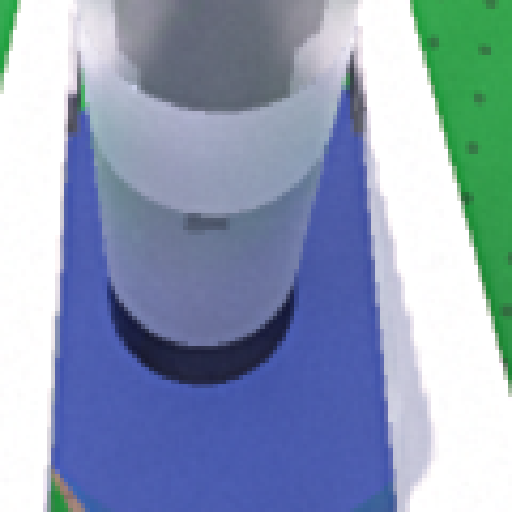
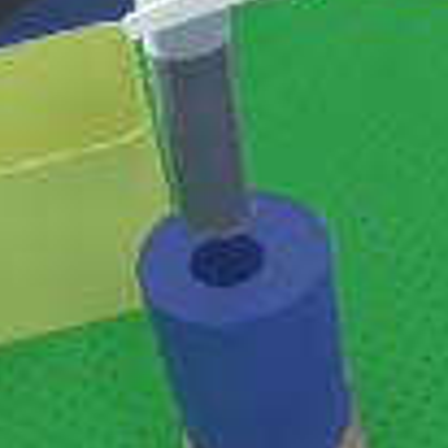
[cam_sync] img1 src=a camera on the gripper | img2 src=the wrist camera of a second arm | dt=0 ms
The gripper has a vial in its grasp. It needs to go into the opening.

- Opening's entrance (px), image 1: x=202, y=289
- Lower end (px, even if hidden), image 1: x=202, y=251
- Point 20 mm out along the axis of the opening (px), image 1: x=194, y=243
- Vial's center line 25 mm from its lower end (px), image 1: x=206, y=182
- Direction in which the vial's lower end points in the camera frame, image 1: [0.00, 0.40, 0.92]
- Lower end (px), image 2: x=217, y=217
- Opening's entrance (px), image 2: x=227, y=259
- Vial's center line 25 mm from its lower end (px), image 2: x=202, y=133
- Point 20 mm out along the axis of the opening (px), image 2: x=214, y=199
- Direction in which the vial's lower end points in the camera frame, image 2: [0.03, 0.77, 0.64]
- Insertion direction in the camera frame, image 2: [0.04, 0.74, 0.67]
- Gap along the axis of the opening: 14 mm
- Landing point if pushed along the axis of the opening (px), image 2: x=225, y=257
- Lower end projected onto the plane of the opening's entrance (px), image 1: x=207, y=282
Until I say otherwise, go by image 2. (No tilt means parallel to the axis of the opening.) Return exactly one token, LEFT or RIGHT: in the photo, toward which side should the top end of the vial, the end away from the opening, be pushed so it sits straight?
LEFT
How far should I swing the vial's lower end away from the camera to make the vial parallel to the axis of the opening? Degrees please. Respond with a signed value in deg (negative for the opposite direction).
+3
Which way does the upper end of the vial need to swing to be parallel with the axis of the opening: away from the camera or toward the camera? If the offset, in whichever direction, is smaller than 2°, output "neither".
Toward
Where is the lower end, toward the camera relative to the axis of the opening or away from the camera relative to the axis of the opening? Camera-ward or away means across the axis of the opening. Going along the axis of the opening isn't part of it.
Away
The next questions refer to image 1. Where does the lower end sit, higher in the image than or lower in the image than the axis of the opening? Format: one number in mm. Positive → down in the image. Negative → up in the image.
-1
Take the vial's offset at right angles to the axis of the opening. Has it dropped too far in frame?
No
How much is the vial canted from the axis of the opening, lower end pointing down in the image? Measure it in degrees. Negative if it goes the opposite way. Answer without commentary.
0
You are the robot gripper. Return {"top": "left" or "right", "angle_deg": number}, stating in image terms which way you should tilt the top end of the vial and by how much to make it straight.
{"top": "left", "angle_deg": 3}
